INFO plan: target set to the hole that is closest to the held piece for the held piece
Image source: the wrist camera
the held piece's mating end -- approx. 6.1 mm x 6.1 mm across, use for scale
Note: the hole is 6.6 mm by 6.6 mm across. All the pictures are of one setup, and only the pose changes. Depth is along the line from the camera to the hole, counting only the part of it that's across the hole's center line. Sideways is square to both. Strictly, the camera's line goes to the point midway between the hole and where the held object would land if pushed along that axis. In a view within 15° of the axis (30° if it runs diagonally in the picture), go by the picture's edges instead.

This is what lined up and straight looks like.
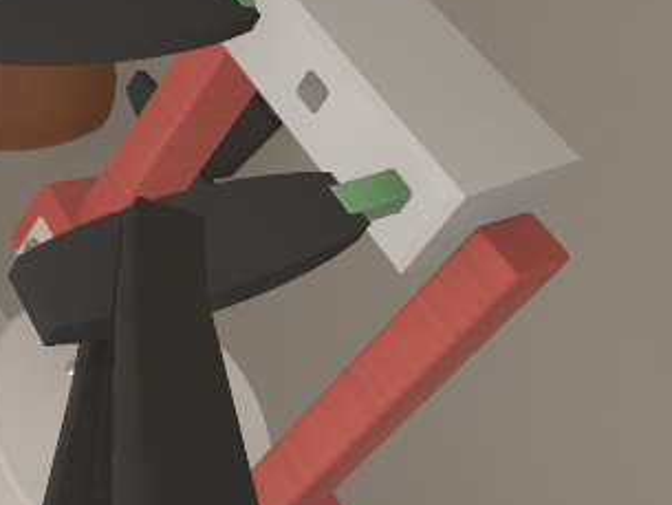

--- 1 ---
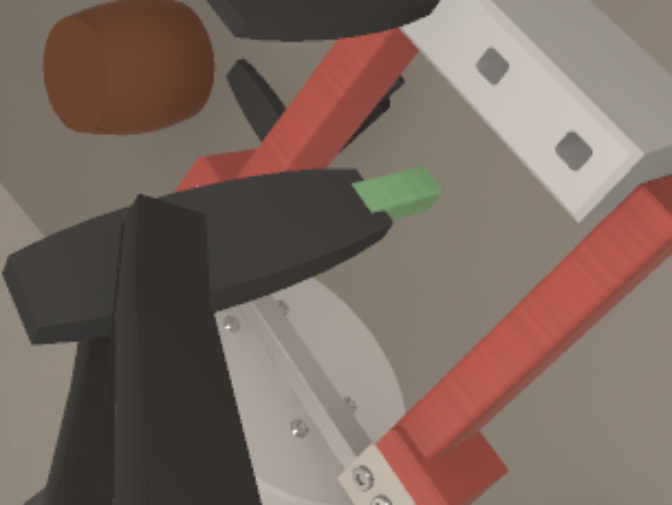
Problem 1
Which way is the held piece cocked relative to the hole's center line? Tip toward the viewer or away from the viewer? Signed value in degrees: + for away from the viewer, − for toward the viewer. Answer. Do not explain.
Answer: -8
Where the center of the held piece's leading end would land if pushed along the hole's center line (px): (575, 141)
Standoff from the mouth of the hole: 50.0 mm

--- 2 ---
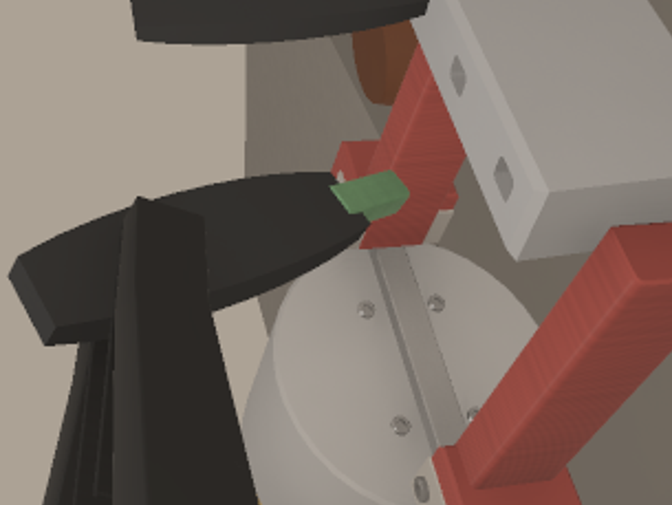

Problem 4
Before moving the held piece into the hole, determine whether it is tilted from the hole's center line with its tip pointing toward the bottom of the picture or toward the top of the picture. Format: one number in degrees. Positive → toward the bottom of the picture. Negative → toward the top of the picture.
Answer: -6

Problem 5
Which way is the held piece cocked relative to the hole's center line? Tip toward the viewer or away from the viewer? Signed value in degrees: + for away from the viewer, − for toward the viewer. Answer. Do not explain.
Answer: +33
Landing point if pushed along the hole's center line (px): (503, 178)
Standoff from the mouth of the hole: 20.6 mm
